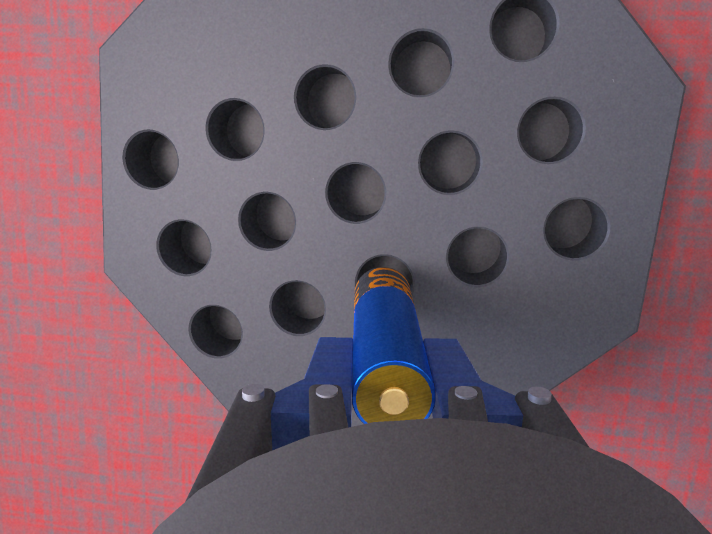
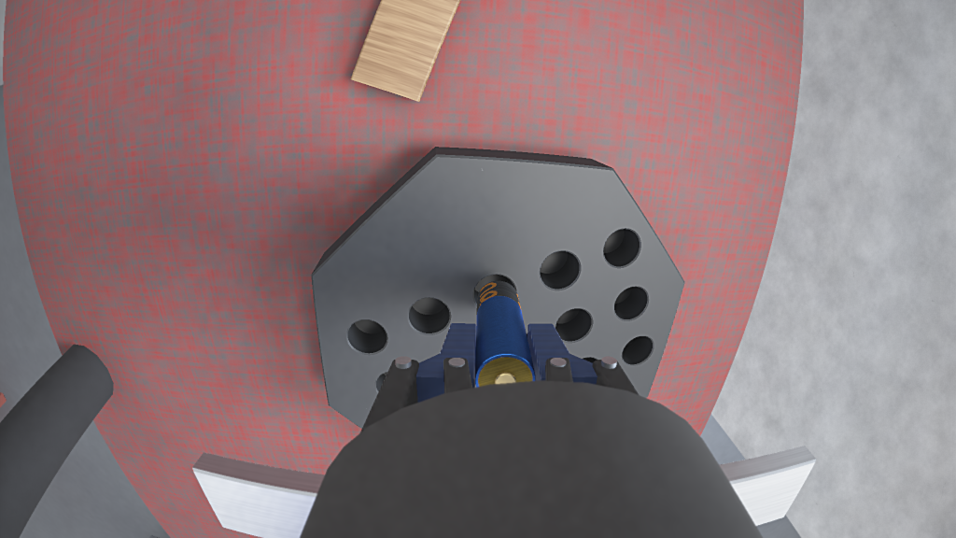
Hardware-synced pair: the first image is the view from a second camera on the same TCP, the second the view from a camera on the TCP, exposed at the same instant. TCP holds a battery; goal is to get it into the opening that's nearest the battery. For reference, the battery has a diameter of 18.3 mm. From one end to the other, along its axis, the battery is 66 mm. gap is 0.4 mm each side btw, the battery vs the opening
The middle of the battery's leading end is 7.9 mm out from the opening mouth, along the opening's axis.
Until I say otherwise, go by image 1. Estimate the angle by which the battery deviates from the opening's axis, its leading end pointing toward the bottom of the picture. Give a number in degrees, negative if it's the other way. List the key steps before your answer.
Leading end at (382, 293)
50 mm back along its center line: (390, 366)
If it were straight, that would be at (364, 346)
The difference has a component of 19.6 px toward the bottom of the picture
At about 3.91 px/mm, that's 19.6 / 3.91 = 5.0 mm
Its rear end leans asin(5.0 / 50) = 6° that way, so its leading end points toward the top of the picture
=> -6

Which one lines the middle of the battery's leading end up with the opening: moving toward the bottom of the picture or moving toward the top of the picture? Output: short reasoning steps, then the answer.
Leading end at (382, 293), opening at (384, 283)
Gap along the axis ≈ 7.9 mm
Pushed straight in, it lands at (384, 287)
Its miss has a component of 3.3 px toward the bottom of the picture
Scale that way ≈ 2.85 px/mm
Offset = 3.3 / 2.85 = 1.2 mm
=> up

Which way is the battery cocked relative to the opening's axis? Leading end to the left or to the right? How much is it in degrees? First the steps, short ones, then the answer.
Leading end at (382, 293)
50 mm back along its center line: (390, 366)
If it were straight, that would be at (364, 346)
The difference has a component of 25.4 px to the right
At about 4.13 px/mm, that's 25.4 / 4.13 = 6.2 mm
Its rear end leans asin(6.2 / 50) = 7° that way, so its leading end points to the left
=> 7 deg left
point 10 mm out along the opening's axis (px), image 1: (382, 291)
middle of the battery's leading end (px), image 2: (497, 299)
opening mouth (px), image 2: (494, 294)
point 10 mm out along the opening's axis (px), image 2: (498, 304)
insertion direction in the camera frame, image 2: [-0.12, -0.40, 0.91]
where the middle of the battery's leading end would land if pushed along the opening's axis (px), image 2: (495, 291)

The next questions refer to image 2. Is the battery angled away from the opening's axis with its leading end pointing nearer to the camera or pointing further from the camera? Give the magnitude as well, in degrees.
8 deg further

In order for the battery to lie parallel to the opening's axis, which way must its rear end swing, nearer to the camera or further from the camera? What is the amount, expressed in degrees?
8 deg further
